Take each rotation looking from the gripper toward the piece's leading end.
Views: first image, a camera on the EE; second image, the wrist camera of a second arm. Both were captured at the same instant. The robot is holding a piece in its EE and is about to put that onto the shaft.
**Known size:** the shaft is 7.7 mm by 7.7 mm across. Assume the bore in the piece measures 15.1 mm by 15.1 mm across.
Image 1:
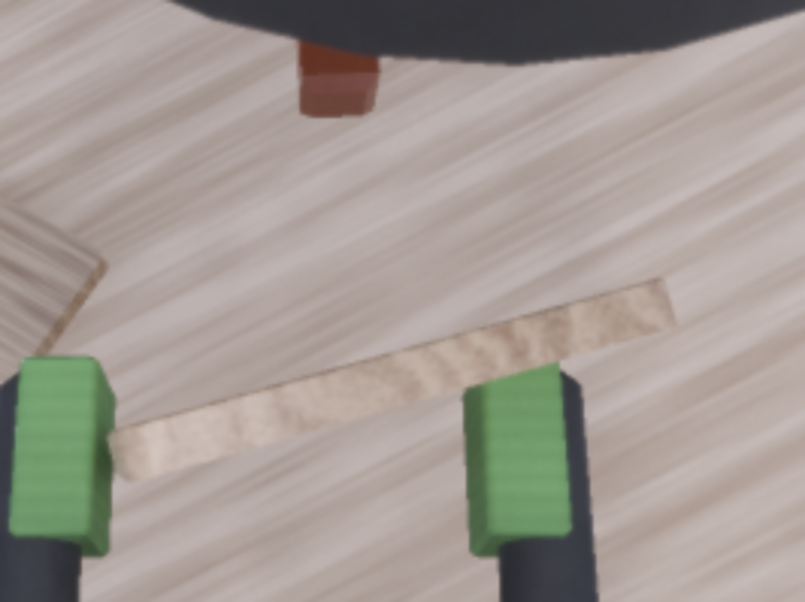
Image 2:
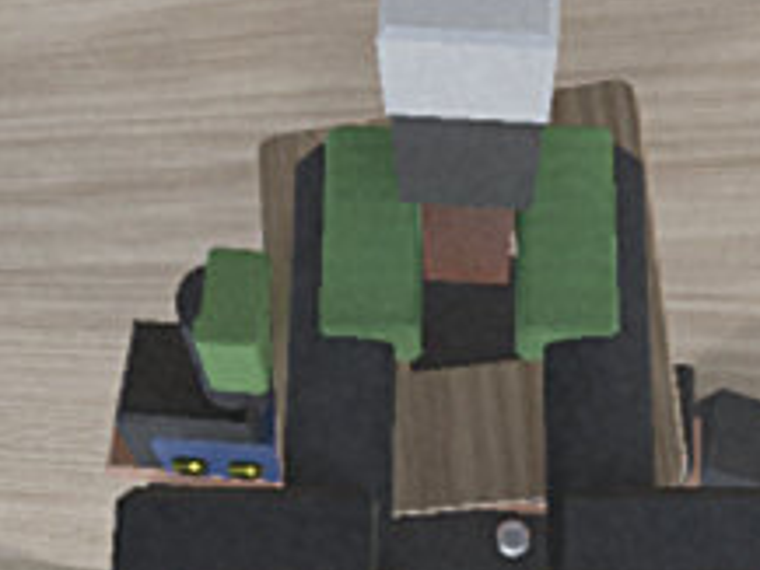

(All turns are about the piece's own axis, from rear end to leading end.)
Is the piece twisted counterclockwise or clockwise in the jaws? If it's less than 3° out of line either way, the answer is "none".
Clockwise
